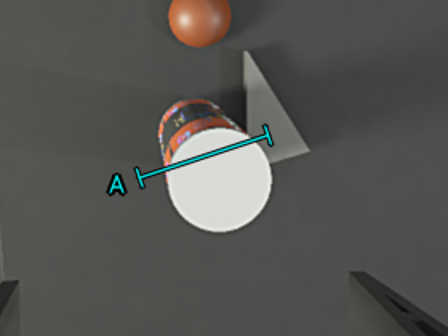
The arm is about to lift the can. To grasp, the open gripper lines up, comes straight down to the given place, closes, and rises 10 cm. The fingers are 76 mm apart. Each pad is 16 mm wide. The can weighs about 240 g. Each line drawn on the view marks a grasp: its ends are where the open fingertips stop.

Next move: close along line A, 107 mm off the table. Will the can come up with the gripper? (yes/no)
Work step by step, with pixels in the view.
Open fingertips: (139, 177) and (268, 135)
Way in: clear.
The fingers overlap it by 27 mm from their tips.
Width at the pads: 52 mm
Once gripped, the pads press on it head-on.
Weight: about 240 g
Center of mass: (204, 152), 8 mm horizontally from the middle of where it's gripped
The pads can hold that.
Answer: yes
